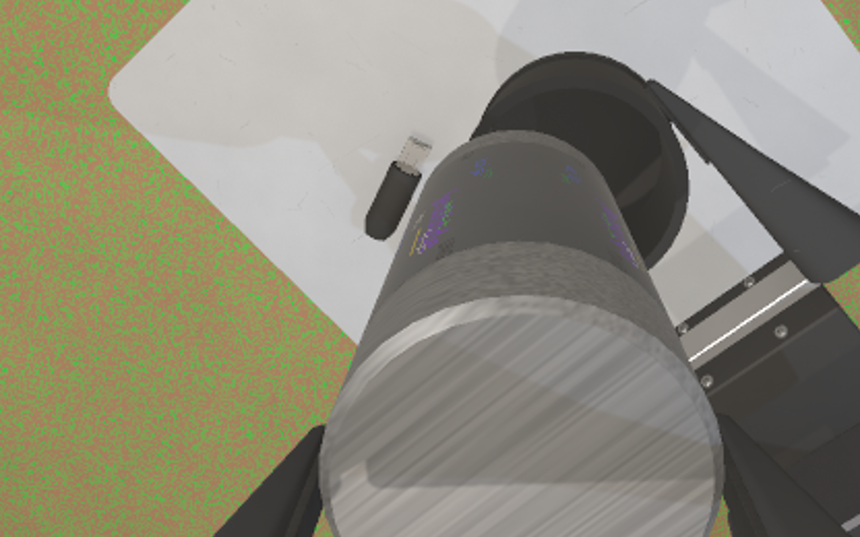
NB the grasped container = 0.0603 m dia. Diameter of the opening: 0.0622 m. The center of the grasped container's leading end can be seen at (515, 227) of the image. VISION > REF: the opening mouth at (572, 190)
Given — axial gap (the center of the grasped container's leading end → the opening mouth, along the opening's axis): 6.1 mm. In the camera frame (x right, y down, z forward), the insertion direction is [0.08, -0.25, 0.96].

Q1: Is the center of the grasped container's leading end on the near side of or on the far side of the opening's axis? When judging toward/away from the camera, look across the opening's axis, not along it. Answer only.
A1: Far side
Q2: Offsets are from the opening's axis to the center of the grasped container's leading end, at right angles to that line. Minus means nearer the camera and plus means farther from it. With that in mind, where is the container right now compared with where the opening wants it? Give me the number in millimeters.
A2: +12.5 mm
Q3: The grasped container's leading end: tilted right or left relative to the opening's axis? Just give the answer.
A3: Left
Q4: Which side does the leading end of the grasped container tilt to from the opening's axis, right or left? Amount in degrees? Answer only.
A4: Left, 5°
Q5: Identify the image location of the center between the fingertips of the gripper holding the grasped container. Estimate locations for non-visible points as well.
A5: (521, 431)
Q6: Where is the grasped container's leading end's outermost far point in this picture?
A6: (502, 312)
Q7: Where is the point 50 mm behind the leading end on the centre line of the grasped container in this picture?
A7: (517, 296)
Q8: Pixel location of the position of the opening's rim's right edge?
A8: (674, 207)
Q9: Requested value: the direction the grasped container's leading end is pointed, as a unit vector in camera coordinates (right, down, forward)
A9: [-0.01, -0.26, 0.97]
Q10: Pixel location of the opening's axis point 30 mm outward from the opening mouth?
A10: (571, 221)
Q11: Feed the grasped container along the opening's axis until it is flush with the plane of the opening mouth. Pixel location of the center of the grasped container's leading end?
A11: (517, 220)
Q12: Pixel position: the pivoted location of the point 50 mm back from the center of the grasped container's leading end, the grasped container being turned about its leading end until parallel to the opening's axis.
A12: (497, 294)
